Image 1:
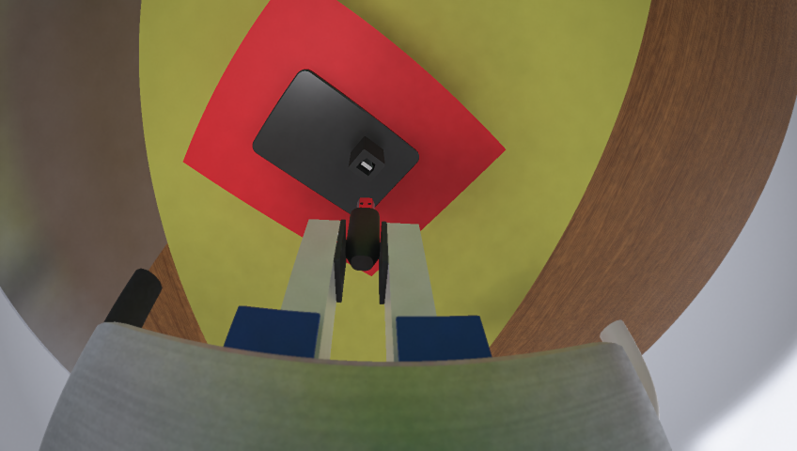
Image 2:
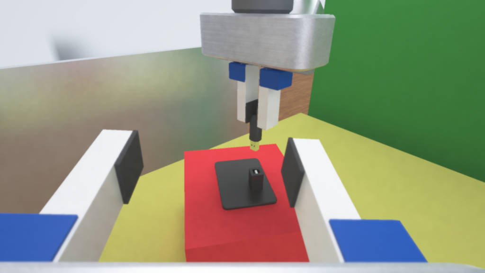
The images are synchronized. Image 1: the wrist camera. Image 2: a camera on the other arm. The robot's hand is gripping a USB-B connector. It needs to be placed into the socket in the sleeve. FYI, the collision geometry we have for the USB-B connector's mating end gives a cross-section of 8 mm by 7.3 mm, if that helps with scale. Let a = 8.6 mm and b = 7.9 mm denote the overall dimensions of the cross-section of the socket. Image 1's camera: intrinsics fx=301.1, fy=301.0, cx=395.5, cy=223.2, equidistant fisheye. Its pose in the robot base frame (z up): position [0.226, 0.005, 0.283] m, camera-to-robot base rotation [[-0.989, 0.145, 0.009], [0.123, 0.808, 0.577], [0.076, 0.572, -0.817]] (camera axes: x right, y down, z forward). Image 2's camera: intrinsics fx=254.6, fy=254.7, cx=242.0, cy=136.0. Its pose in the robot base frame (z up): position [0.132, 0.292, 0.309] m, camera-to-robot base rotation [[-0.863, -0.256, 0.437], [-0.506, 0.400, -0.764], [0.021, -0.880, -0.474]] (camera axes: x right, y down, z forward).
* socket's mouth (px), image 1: (366, 166)
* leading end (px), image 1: (365, 204)
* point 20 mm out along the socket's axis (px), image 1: (366, 183)
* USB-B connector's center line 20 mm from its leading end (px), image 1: (364, 229)
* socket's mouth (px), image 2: (256, 171)
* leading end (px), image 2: (254, 149)
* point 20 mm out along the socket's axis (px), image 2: (257, 156)
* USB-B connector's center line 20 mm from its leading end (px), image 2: (255, 132)
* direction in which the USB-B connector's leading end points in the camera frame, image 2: [-0.01, 0.90, 0.44]
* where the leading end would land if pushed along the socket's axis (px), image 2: (253, 173)
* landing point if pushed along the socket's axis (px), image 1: (366, 174)

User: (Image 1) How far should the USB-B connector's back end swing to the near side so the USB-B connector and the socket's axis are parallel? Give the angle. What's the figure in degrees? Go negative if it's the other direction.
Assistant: -1

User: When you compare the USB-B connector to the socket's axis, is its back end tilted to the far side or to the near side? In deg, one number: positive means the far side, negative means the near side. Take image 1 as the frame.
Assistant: -1

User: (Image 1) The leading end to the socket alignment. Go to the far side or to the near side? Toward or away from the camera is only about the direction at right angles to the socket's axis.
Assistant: near side

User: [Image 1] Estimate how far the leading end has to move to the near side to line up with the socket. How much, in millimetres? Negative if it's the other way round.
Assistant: 4.7

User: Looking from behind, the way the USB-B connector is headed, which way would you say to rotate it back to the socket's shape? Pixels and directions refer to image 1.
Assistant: Clockwise.
